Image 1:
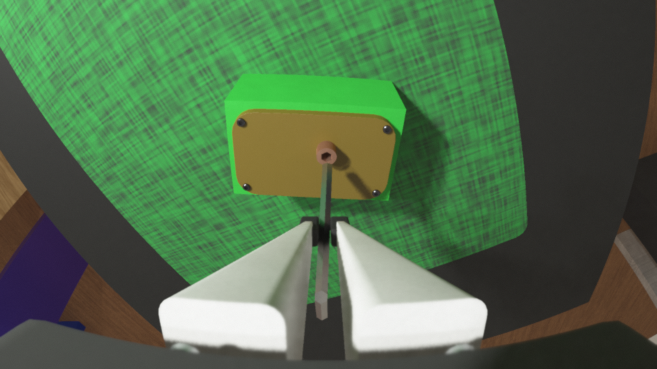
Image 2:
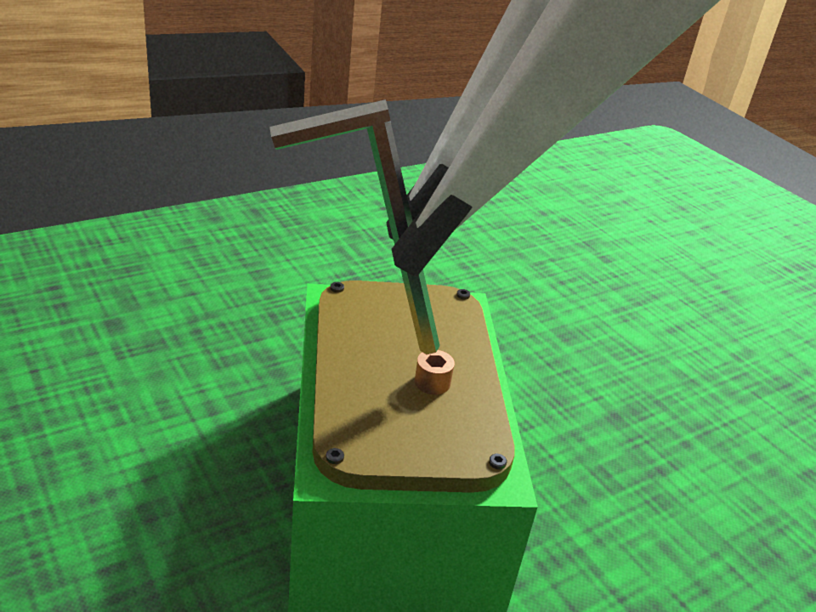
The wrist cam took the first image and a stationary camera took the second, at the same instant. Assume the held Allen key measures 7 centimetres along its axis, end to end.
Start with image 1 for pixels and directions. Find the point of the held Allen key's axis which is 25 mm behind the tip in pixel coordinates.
[325, 208]
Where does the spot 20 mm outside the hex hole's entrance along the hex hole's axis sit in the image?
[326, 180]
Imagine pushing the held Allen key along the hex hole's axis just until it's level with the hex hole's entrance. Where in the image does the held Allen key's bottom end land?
[327, 160]
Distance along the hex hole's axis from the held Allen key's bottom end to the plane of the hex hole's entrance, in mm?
4.5 mm
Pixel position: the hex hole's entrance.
[326, 156]
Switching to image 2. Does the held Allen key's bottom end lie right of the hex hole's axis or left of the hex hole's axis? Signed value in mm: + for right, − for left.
-2.1
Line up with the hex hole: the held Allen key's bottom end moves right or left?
Right
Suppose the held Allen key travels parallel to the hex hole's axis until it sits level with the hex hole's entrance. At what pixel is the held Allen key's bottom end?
[428, 362]
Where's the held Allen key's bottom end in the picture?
[430, 349]
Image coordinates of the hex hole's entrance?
[436, 361]
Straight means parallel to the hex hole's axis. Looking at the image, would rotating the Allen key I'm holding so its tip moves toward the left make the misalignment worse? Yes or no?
No
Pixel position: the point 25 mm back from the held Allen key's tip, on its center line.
[412, 272]
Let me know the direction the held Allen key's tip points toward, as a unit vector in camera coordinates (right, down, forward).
[0.19, 0.81, 0.56]
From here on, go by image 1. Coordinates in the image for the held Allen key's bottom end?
[327, 165]
